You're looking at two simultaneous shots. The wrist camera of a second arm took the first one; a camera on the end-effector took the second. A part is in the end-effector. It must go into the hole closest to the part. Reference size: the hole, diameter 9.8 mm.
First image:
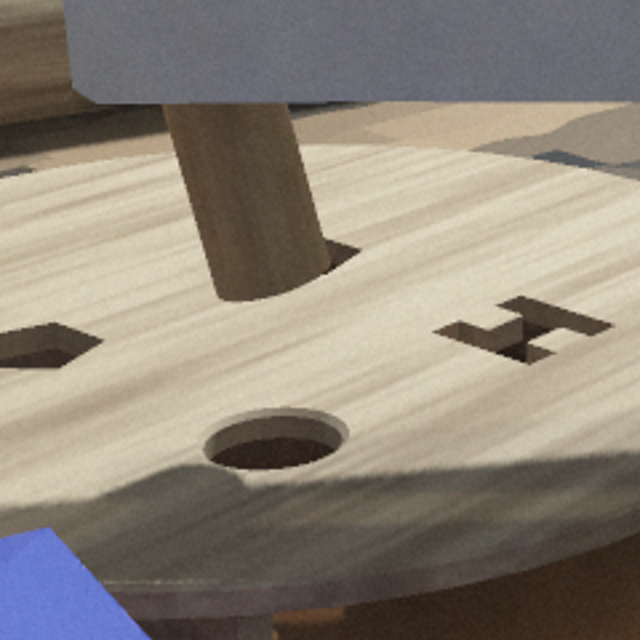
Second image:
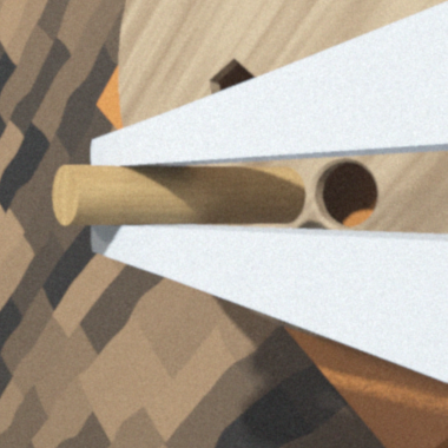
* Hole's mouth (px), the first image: [273, 437]
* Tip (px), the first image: [273, 278]
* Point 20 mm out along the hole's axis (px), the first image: [271, 181]
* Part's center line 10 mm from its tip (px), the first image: [237, 150]
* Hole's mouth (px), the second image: [342, 194]
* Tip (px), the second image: [285, 195]
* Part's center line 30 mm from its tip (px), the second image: [88, 195]
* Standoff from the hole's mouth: 12.6 mm
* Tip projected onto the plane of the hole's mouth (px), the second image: [343, 194]
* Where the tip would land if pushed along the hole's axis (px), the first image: [274, 437]
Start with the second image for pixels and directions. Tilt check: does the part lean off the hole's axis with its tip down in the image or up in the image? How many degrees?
Down, 1°
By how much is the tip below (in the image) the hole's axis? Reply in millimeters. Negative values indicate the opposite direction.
0.0
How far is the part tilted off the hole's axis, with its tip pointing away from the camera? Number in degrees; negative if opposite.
-14
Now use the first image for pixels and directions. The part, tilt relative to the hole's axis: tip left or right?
Right
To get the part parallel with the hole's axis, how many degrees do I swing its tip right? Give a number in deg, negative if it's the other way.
-14
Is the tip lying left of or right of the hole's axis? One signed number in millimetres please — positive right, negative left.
0.1
